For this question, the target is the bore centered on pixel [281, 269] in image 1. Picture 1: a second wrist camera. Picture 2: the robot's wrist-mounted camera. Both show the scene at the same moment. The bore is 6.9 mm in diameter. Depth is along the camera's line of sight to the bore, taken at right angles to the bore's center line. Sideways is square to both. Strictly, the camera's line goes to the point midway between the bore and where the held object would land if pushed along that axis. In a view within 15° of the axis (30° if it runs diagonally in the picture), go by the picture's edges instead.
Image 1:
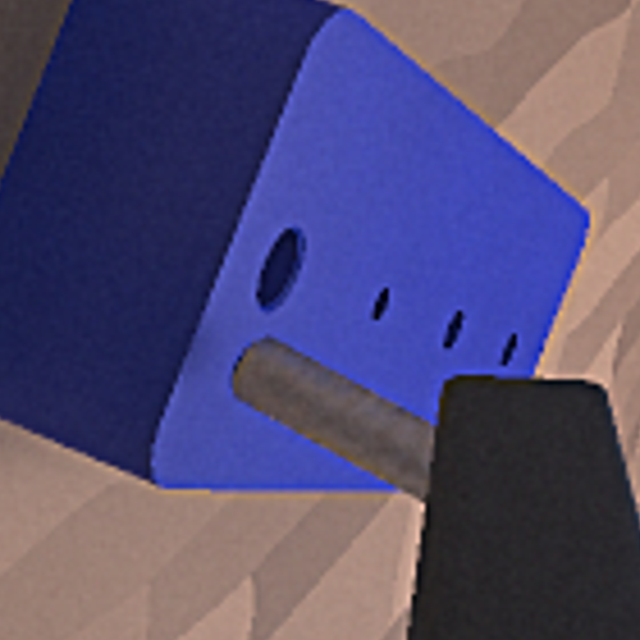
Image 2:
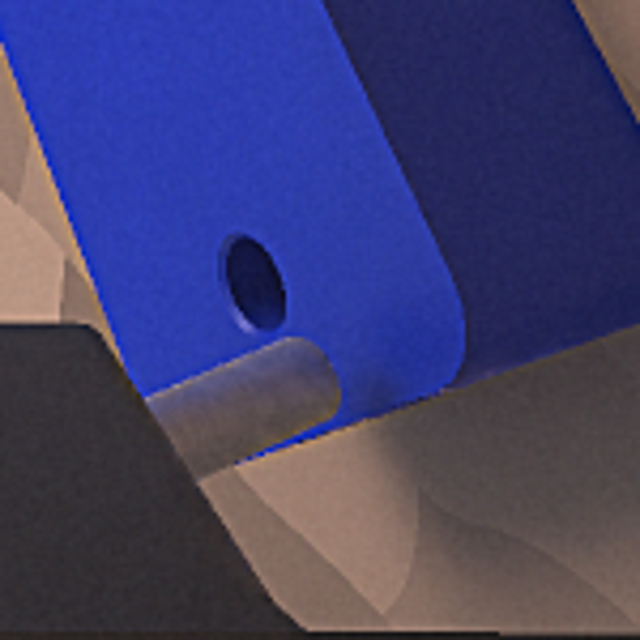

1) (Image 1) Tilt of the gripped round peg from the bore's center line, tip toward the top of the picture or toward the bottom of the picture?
Up

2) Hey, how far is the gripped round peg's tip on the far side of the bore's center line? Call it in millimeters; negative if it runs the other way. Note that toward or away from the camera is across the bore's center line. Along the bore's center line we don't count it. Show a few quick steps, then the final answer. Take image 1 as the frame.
Image 1: tip at (249, 365), bore at (281, 269)
Image 2: tip at (313, 375), bore at (250, 285)
Let g be the gap along the axis, d the offset away from image 1's camera, and s the offset downward in image 1
s ≈ 8.2 mm
In image 1 it looks 0.4 mm out along the axis: 0.92 g + 0.39 d - 0.01 s = 0.4
In image 2 it looks 6.5 mm across the axis (down is positive): -1.0 d - 0.08 s = 6.5
Solving: g = 3.6 mm, d = -7.2 mm
Answer: -7.2

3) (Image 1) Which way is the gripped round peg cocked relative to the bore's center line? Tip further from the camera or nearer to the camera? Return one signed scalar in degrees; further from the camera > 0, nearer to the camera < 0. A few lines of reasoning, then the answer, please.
If it were straight, the gripped round peg would be seen about 67° from end-on
It's seen about 63° from end-on
Its back end leans 67 - 63 = 4° nearer to the camera, so its tip points further from the camera
Answer: 4

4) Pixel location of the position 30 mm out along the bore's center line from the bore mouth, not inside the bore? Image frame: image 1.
(608, 399)

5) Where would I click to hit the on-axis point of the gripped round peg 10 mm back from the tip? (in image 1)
(352, 421)

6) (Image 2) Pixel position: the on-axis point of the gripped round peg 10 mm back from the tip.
(201, 426)

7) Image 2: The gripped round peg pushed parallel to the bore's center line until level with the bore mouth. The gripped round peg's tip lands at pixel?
(356, 362)

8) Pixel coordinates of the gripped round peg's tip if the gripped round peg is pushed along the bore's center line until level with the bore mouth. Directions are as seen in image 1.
(209, 348)
